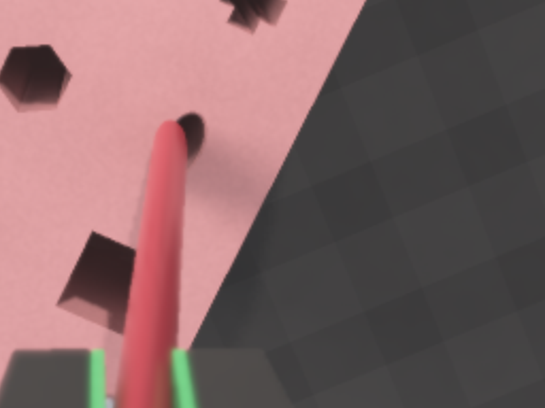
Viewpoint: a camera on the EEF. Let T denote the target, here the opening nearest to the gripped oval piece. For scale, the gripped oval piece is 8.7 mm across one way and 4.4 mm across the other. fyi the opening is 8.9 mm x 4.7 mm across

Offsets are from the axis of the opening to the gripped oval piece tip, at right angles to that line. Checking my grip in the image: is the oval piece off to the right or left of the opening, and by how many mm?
Left, 2 mm
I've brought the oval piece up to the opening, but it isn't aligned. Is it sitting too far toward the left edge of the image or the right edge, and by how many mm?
The left edge, 2 mm
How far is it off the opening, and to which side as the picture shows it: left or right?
2 mm to the left
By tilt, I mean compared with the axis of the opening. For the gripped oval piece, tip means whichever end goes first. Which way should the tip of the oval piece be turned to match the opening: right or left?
Left
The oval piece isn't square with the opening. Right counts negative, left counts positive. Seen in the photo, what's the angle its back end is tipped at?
3°
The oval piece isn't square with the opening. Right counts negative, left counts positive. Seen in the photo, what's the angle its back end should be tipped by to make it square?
-3°
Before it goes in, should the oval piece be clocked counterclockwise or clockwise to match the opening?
clockwise
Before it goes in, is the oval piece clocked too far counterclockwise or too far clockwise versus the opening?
counterclockwise
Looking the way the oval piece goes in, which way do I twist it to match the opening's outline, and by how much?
Clockwise, 24°
